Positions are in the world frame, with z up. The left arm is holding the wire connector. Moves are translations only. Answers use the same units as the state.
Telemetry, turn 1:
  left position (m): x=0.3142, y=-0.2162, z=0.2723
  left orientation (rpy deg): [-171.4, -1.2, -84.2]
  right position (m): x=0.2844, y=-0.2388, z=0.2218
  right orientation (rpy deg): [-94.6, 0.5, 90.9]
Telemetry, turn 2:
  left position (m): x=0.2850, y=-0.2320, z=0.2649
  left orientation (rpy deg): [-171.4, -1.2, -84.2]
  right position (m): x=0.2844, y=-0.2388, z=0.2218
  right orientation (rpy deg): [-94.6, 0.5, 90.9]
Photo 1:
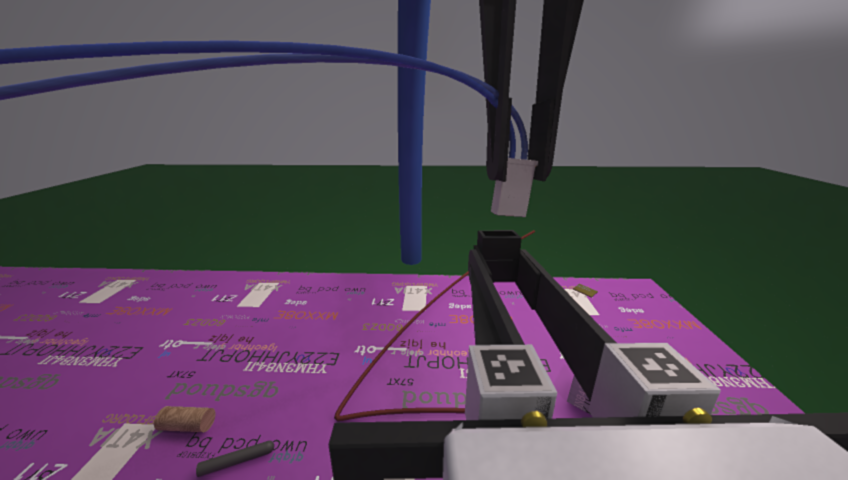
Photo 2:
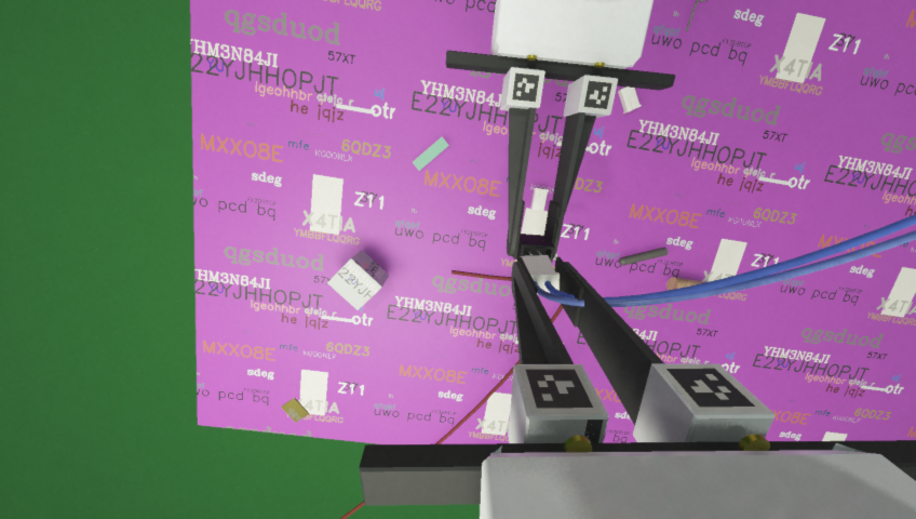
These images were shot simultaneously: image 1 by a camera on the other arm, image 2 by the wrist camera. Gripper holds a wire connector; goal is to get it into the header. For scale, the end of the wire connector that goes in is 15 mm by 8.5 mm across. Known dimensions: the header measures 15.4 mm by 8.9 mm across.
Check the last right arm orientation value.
[-94.6, 0.5, 90.9]
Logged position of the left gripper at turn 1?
x=0.3142, y=-0.2162, z=0.2723
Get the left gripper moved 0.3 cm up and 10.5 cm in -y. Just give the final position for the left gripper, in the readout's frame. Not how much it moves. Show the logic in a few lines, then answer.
Now at x=0.2850, y=-0.2320, z=0.2649
Move by x=0.0000, y=-0.1050, z=0.0030
x: 0.2850 + 0.0000 = 0.2850
y: -0.2320 - 0.1050 = -0.3370
z: 0.2649 + 0.0030 = 0.2679
Answer: x=0.2850, y=-0.3370, z=0.2679
